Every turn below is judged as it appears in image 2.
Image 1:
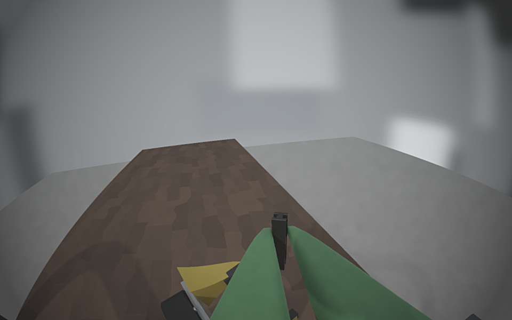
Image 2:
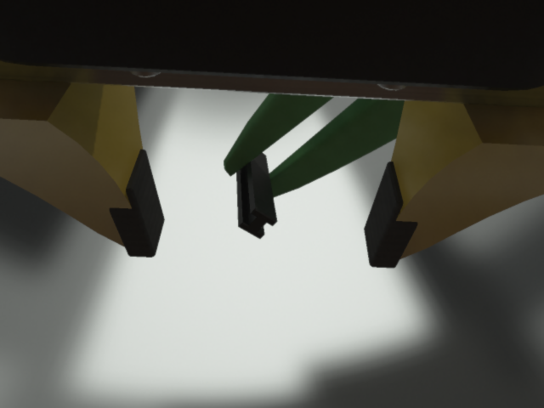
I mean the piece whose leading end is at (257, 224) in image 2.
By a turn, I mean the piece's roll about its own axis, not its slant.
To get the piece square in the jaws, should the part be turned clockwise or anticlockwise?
clockwise
